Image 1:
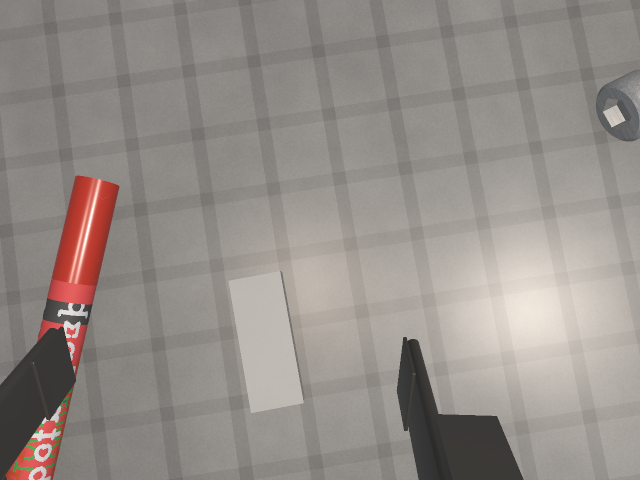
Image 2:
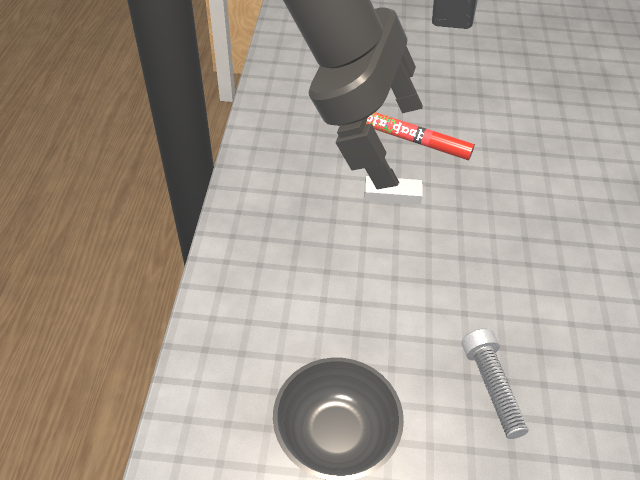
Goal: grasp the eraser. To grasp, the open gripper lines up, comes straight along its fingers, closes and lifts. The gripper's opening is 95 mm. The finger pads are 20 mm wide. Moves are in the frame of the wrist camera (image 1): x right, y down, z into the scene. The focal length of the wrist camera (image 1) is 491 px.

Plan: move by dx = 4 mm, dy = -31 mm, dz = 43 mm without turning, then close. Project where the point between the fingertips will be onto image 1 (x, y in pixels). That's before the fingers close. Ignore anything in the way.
(264, 248)

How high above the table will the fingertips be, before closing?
15 mm

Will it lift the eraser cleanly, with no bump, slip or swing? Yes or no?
No

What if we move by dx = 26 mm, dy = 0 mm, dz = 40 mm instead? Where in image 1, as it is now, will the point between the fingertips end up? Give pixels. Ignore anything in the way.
(322, 333)
